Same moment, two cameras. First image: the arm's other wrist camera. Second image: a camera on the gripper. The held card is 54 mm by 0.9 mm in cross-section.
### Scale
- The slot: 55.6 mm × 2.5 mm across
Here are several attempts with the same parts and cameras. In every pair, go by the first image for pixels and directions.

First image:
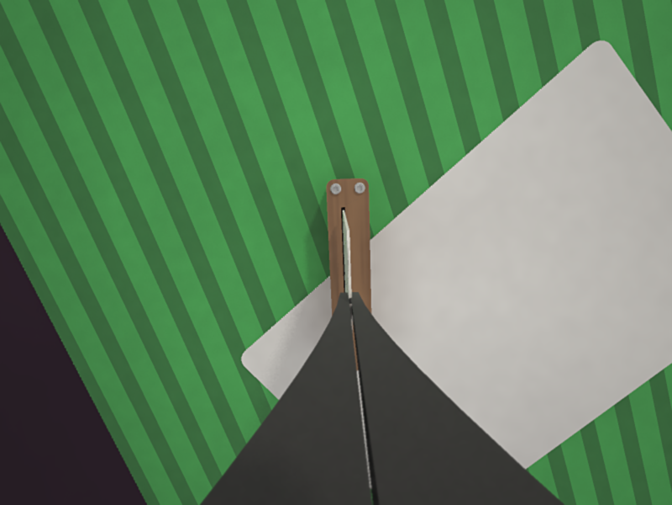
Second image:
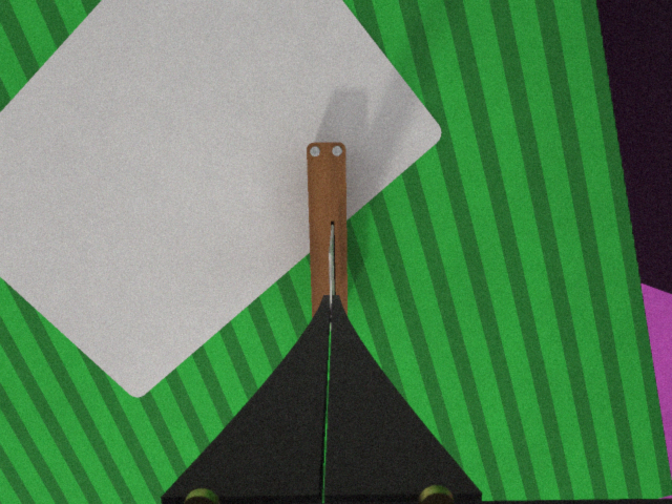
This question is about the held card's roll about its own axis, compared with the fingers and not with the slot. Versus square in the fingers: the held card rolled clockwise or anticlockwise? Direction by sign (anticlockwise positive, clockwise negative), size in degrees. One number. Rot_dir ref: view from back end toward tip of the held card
0
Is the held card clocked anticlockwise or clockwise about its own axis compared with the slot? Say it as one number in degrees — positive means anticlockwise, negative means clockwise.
0
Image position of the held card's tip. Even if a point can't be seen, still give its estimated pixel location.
(344, 256)

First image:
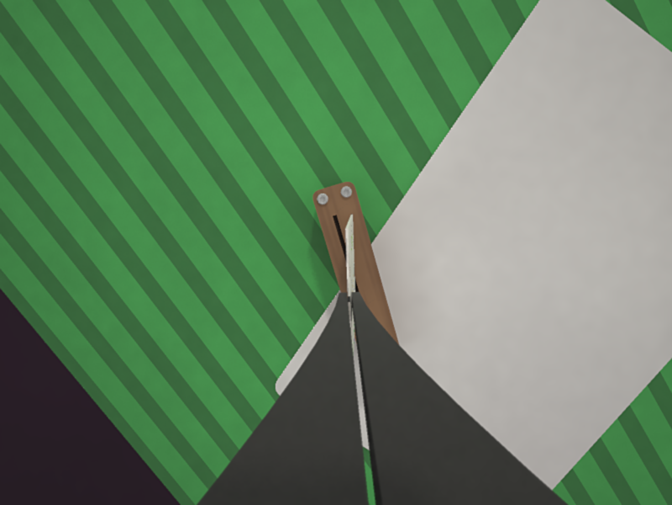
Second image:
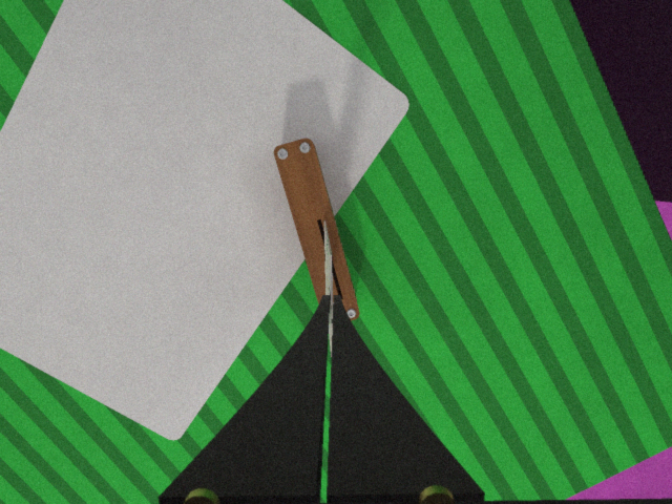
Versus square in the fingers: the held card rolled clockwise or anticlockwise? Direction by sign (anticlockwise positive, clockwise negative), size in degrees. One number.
0
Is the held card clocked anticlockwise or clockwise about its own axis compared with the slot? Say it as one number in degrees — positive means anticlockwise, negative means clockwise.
-14
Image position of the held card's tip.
(353, 260)

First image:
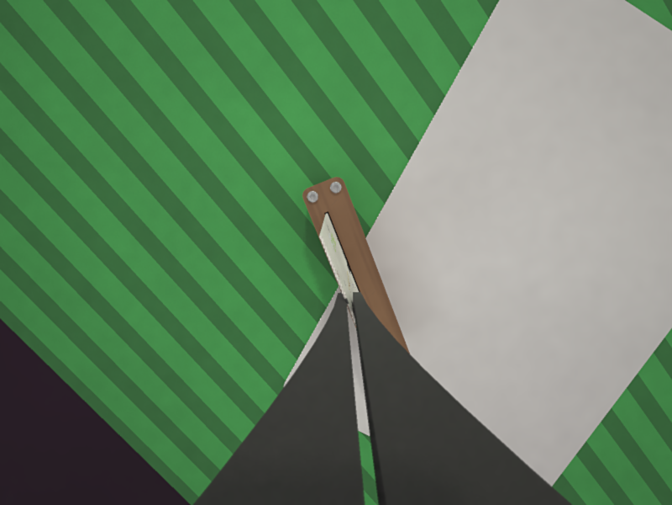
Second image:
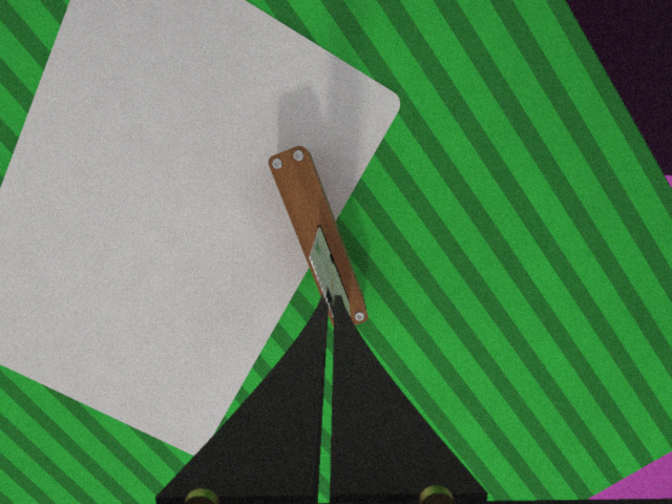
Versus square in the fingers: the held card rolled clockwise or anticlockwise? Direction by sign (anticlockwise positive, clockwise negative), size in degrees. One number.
19
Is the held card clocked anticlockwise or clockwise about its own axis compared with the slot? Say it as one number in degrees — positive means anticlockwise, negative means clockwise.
0
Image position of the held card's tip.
(343, 256)

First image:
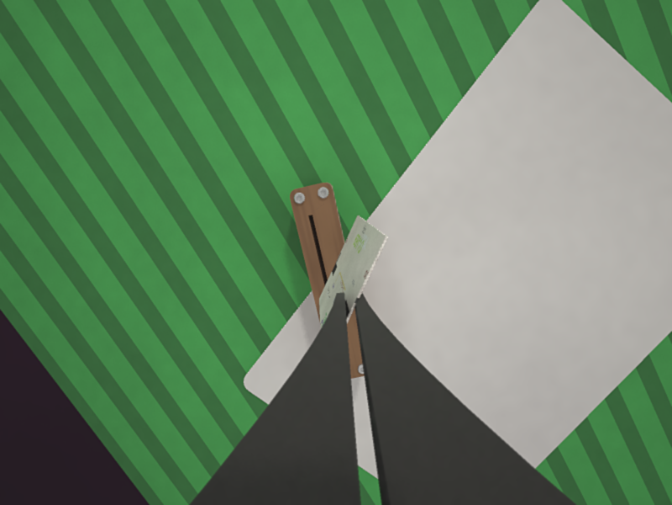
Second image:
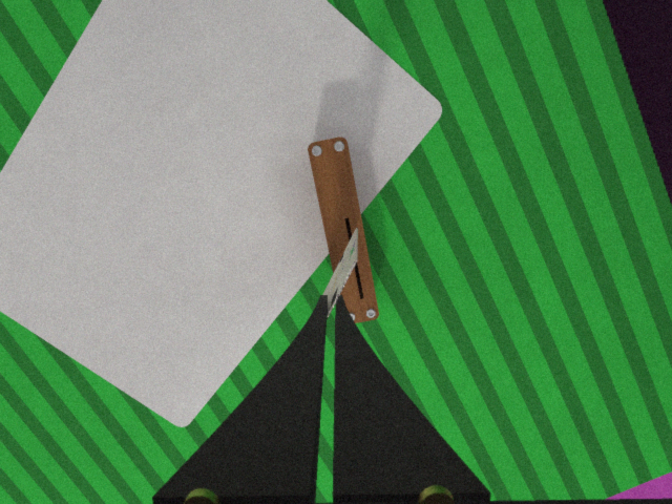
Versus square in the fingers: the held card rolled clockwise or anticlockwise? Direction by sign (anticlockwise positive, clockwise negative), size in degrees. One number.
-27
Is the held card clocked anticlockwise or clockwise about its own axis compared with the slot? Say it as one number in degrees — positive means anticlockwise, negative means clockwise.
-37
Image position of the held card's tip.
(338, 258)
